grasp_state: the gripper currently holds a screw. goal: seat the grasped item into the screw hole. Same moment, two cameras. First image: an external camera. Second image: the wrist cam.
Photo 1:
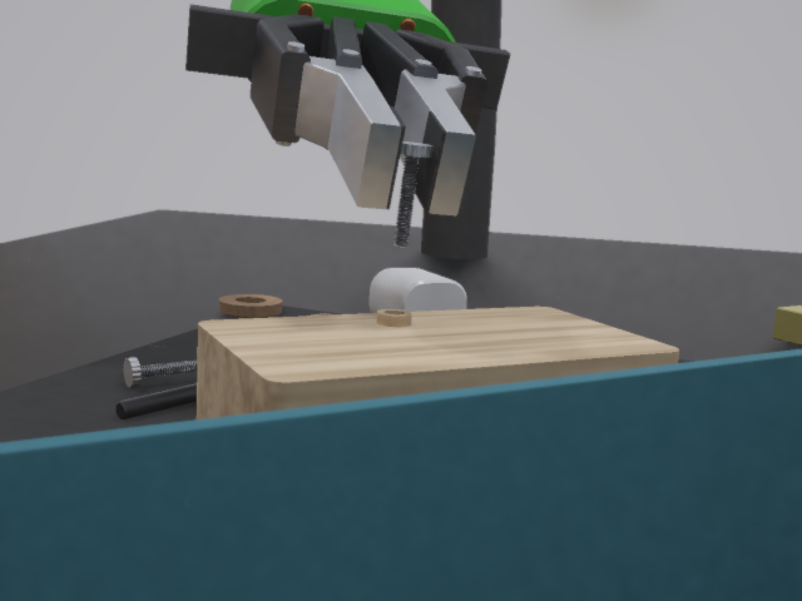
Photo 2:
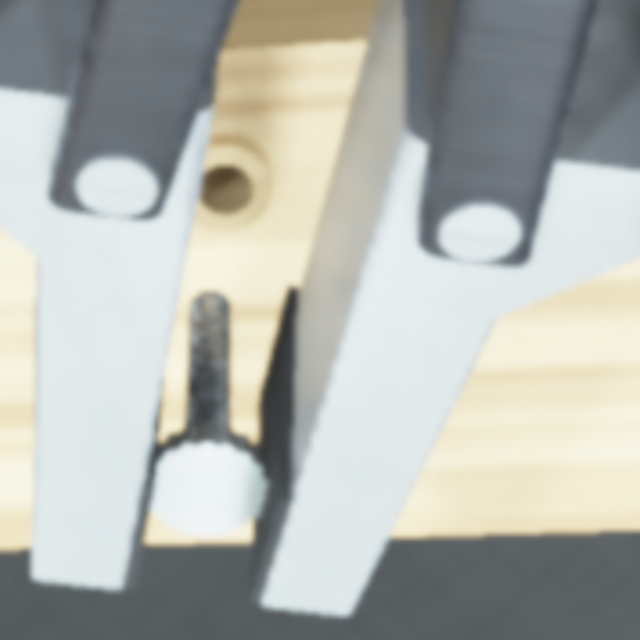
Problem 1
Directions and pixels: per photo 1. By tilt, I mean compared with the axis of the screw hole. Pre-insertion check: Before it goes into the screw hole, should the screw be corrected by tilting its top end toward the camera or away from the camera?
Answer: Its top end should be tilted 4° away from the camera.
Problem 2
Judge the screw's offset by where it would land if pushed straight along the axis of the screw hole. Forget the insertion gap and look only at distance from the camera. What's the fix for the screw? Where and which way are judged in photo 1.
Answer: Move it away from the camera.
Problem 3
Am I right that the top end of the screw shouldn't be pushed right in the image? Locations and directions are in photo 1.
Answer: Yes
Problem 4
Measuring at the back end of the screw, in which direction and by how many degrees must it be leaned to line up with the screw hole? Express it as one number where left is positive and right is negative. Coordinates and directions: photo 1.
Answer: +4°
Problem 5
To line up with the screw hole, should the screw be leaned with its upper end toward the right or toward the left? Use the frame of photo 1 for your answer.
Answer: Its upper end should be leaned toward the left.
